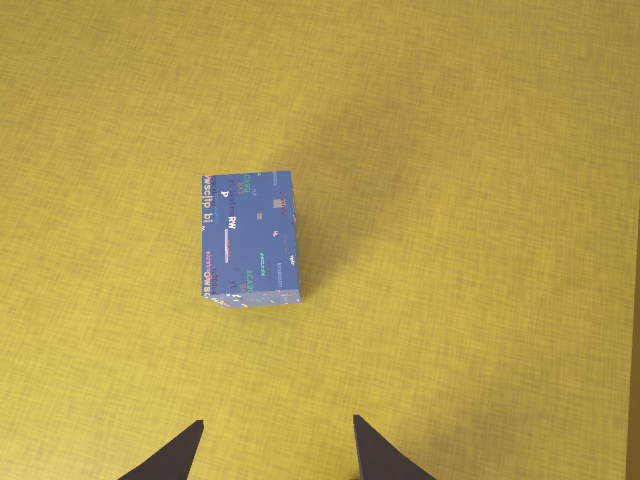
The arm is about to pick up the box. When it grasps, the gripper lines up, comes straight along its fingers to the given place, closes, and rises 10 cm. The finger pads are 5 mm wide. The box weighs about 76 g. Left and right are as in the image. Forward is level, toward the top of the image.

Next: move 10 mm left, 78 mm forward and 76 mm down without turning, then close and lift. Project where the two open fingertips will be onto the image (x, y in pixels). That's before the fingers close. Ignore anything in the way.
(228, 276) and (325, 273)

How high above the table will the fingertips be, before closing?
45 mm

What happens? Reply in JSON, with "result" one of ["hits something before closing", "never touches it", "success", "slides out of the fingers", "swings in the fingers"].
{"result": "hits something before closing"}

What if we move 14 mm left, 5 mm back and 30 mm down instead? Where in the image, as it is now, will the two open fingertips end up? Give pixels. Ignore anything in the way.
(190, 423) and (319, 419)

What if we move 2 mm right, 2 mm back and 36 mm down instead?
(225, 416) and (350, 412)

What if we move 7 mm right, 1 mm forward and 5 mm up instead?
(216, 422) and (370, 417)

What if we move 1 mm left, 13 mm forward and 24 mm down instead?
(217, 387) and (346, 383)
